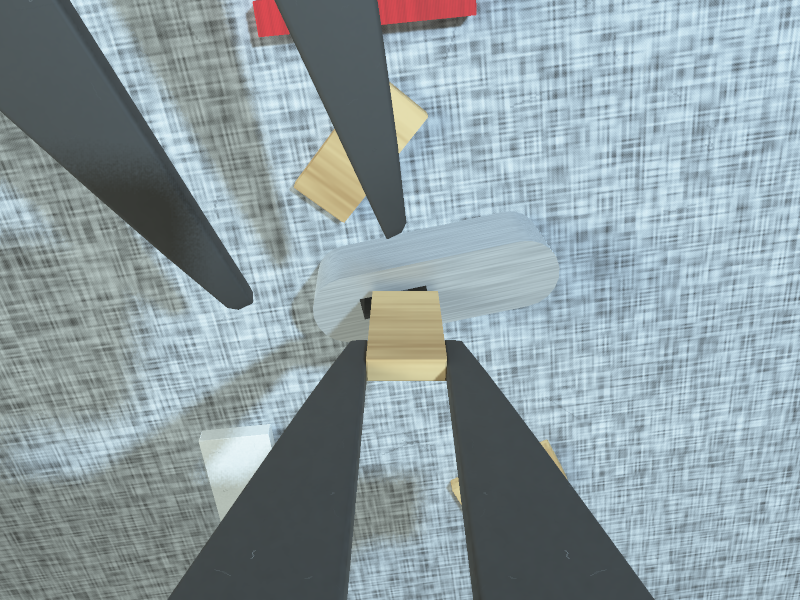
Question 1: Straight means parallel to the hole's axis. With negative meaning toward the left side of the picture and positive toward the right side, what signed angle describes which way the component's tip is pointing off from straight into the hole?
+3°
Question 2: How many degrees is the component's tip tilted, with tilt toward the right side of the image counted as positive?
3°
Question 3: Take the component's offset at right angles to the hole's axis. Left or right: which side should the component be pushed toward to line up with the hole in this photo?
left
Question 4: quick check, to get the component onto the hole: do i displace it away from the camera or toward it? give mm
away from the camera, 2.2 mm
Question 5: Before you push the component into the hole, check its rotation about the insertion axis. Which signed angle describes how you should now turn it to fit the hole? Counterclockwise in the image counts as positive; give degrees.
+12°
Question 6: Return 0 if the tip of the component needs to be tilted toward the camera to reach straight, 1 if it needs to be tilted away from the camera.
0
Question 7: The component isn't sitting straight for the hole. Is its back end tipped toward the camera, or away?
Toward
